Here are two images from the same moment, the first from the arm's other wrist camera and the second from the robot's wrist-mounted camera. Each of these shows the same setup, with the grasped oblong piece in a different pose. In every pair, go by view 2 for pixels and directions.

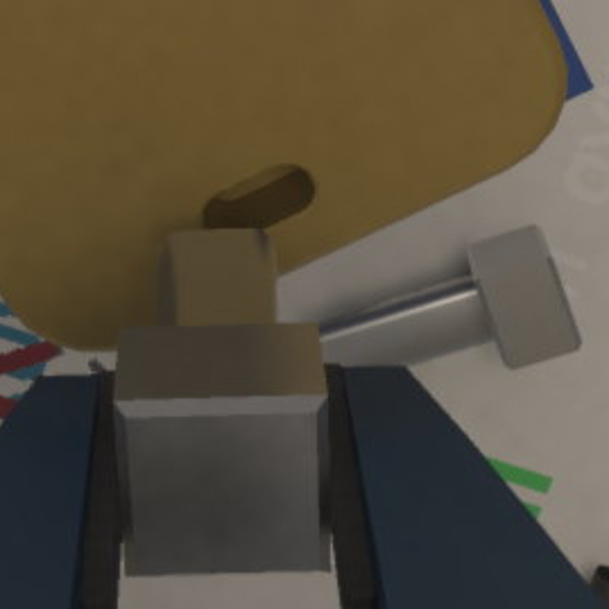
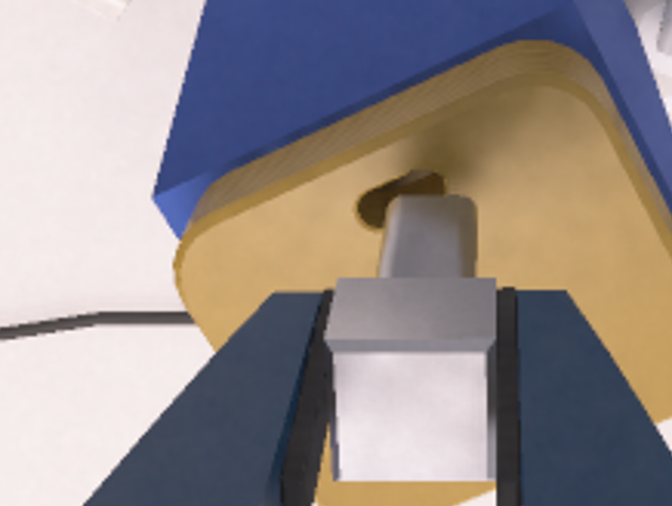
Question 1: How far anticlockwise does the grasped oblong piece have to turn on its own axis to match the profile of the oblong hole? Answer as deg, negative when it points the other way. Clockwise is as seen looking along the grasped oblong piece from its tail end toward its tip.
26

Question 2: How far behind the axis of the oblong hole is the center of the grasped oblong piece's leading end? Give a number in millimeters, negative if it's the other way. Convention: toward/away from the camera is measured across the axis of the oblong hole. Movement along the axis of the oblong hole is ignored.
-2.4

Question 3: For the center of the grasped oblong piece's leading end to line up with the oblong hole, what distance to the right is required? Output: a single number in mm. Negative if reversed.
-4.5
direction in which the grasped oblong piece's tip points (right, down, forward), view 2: [0.01, -0.31, 0.95]

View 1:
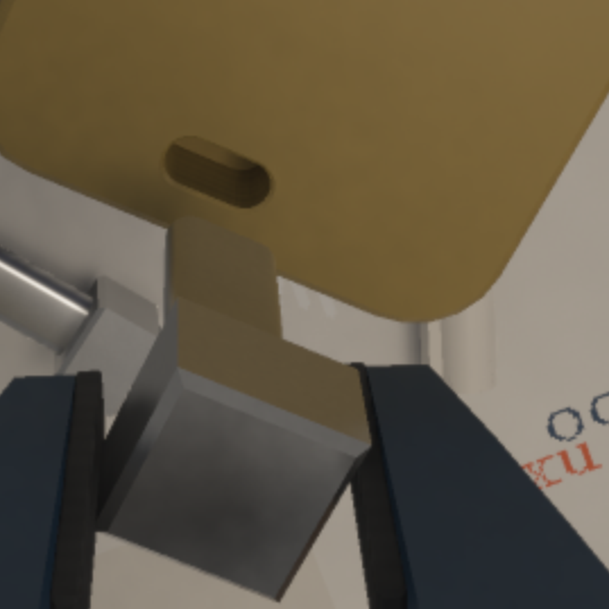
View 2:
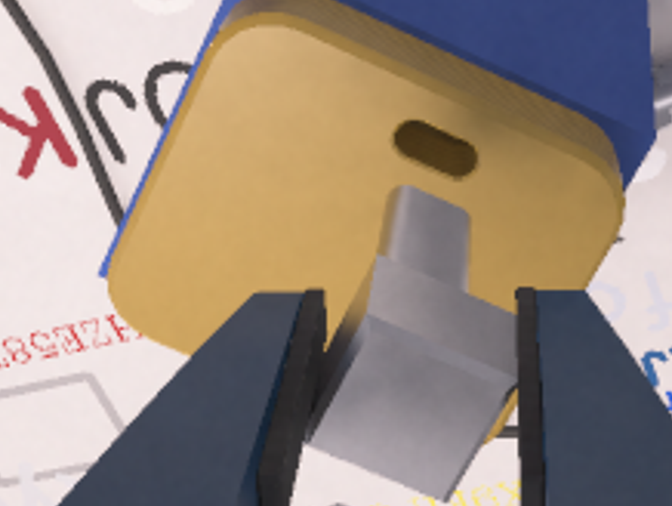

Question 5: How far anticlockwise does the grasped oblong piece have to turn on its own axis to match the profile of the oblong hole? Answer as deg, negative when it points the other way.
0

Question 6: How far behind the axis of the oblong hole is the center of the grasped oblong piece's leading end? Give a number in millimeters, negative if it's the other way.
0.0

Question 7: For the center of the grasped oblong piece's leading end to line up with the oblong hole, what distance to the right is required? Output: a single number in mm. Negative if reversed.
0.0
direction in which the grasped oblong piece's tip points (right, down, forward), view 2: [0.01, -0.31, 0.95]
